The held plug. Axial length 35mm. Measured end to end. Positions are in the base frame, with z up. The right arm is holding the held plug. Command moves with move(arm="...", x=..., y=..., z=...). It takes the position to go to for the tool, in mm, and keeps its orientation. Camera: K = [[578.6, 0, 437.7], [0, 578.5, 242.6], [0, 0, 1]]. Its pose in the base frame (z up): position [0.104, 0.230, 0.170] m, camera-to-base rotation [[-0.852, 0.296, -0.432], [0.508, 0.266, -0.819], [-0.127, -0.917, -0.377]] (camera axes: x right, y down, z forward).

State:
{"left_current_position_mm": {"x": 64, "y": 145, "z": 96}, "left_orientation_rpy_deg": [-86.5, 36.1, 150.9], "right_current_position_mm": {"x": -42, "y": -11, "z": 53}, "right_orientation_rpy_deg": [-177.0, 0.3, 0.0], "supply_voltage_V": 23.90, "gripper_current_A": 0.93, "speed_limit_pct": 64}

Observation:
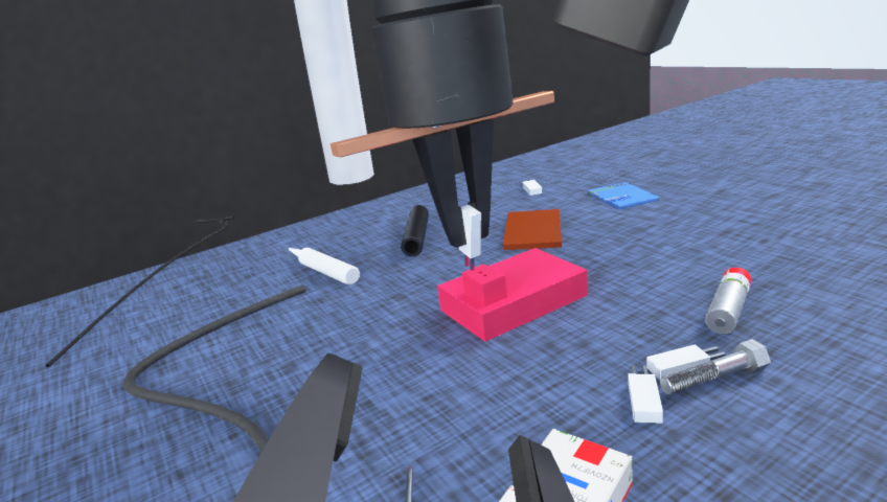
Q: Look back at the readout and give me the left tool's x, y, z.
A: {"x": 64, "y": 145, "z": 96}
